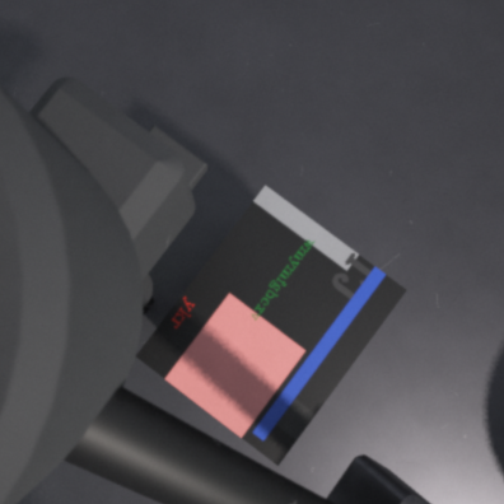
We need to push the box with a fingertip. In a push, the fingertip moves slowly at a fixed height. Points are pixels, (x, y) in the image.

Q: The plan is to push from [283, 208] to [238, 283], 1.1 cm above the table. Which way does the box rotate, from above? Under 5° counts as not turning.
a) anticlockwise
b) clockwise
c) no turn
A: a
